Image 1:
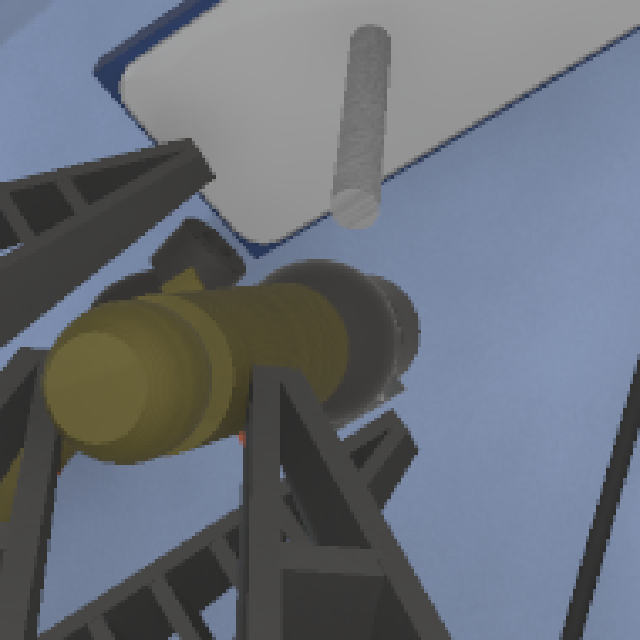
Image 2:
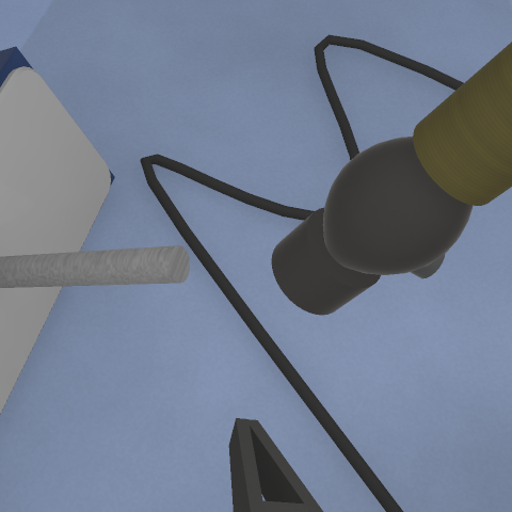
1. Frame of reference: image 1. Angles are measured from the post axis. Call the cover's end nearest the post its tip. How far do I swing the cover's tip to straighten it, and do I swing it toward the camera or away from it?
31.7°, toward the camera
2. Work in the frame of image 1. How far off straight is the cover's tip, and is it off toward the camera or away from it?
31.7°, away from the camera
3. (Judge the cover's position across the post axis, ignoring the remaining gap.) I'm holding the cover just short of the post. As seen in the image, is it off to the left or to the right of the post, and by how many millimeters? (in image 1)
To the right, 2.4 mm
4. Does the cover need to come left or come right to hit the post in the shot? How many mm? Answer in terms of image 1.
Left, 2.4 mm
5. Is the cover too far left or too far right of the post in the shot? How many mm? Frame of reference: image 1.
Right, 2.4 mm
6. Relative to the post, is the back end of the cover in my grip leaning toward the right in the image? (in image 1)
No
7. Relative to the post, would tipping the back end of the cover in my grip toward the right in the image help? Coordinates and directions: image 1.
Yes
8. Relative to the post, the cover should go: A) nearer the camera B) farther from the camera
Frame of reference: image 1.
A
